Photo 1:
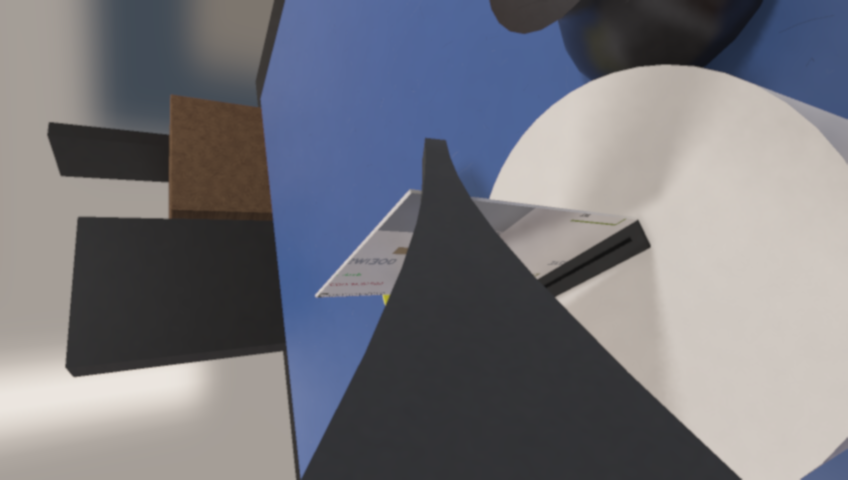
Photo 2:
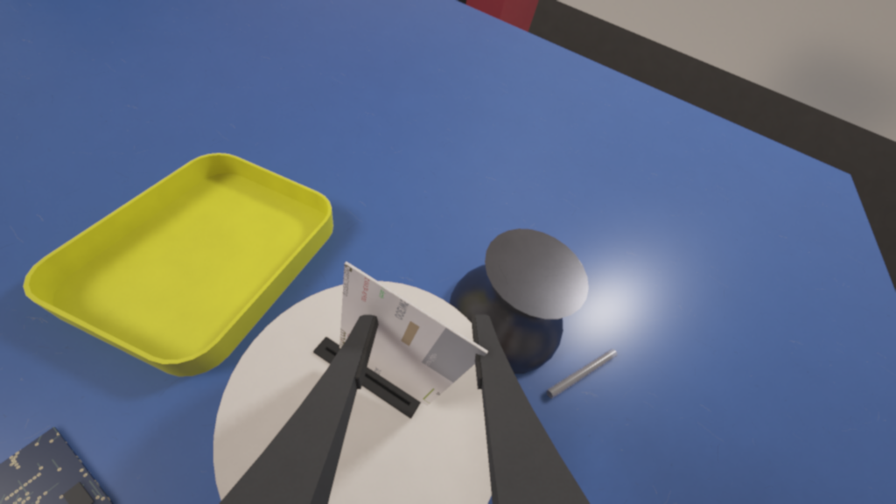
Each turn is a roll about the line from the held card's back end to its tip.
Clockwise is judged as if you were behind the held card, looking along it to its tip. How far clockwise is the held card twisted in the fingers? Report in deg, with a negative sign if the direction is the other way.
28

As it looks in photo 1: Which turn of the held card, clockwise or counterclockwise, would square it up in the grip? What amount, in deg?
28° counterclockwise

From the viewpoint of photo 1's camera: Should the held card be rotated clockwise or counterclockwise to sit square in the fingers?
Counterclockwise

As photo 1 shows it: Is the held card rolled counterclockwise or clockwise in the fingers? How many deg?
28° clockwise
